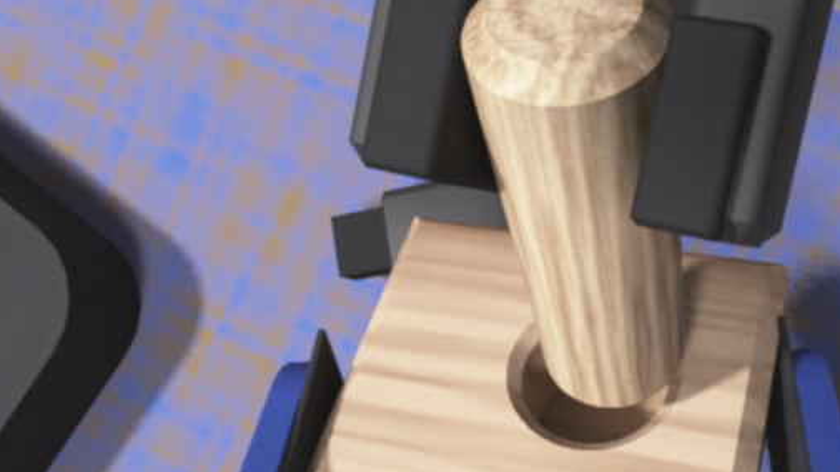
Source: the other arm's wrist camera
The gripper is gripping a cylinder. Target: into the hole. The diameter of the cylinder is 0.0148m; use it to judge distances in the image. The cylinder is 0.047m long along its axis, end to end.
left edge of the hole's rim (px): (519, 381)
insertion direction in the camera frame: [0.13, 0.58, 0.81]
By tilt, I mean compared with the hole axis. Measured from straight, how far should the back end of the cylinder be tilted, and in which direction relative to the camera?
2°, away from the camera
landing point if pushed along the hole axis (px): (616, 367)
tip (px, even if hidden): (615, 353)
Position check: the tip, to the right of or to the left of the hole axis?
right
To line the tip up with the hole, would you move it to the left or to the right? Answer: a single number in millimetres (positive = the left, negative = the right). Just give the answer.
2.6
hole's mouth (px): (593, 370)
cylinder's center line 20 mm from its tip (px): (598, 243)
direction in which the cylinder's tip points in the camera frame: [0.13, 0.55, 0.82]
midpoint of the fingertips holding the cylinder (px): (566, 208)
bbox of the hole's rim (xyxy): [519, 308, 668, 437]
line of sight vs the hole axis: 31 degrees
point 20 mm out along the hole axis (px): (574, 259)
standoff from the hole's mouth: 2.8 mm
